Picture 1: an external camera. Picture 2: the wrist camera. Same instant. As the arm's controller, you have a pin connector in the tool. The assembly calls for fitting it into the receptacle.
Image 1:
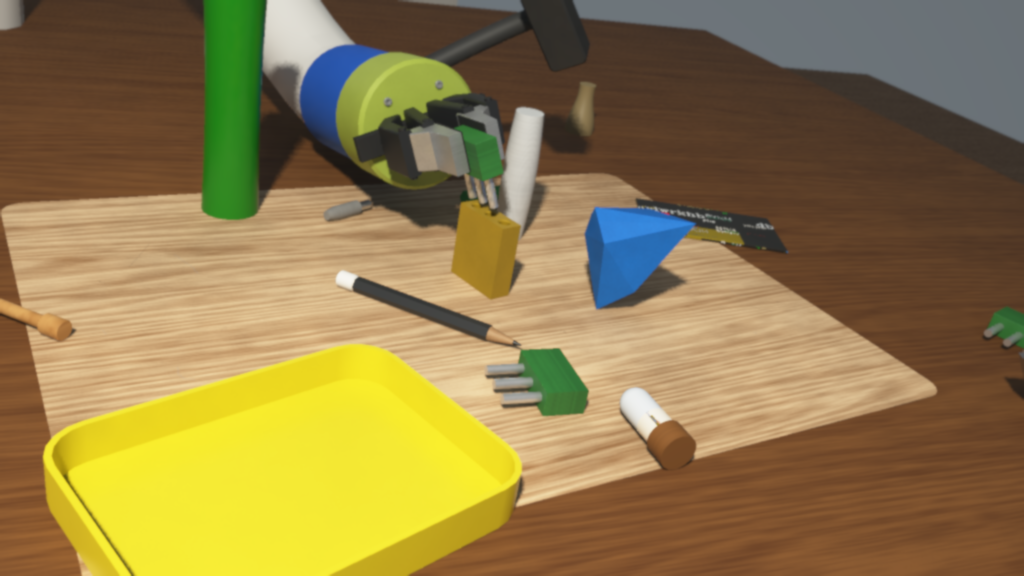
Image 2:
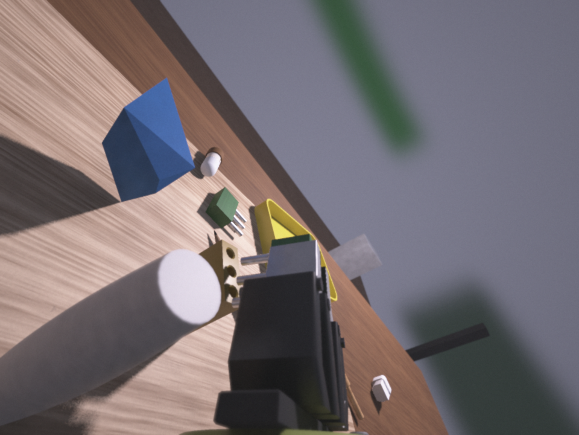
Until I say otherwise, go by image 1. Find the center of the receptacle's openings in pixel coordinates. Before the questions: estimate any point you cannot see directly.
x=490, y=213

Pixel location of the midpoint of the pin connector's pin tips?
x=483, y=201

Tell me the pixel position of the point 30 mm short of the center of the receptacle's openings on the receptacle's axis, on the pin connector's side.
x=499, y=163

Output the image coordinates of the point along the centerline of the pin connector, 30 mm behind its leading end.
x=472, y=151

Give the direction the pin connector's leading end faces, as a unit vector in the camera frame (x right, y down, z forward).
[0.18, 0.87, 0.45]

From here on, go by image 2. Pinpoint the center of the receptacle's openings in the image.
x=232, y=271

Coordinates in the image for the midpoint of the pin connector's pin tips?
x=238, y=280

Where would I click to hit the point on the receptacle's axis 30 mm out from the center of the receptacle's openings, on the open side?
x=276, y=246

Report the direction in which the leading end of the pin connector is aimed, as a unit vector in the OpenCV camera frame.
[-0.96, 0.17, 0.23]

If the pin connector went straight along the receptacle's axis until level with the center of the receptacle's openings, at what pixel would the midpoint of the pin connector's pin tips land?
x=232, y=284

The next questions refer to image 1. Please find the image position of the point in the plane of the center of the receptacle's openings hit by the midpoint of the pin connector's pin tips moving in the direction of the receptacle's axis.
x=482, y=208

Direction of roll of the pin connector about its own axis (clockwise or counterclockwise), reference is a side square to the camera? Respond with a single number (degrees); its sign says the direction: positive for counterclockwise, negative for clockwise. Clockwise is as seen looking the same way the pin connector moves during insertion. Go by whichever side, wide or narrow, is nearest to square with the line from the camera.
25

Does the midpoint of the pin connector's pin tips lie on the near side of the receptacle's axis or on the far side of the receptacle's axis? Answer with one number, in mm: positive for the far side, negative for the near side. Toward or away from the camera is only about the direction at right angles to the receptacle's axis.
6.0

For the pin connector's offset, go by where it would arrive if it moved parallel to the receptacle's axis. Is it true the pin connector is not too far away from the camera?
No

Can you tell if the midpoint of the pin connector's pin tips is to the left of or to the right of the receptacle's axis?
Left

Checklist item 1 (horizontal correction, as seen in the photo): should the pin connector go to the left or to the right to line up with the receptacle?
Right

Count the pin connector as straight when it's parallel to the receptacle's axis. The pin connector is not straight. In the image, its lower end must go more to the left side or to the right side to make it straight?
left

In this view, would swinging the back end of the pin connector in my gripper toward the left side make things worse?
Yes

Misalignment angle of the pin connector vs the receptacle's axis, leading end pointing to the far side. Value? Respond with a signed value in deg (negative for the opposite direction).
1

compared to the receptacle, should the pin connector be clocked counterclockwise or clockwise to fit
counterclockwise

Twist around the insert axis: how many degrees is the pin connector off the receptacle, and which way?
9°, clockwise

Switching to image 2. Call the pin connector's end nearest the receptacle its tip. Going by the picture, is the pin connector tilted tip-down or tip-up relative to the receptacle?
tip-up
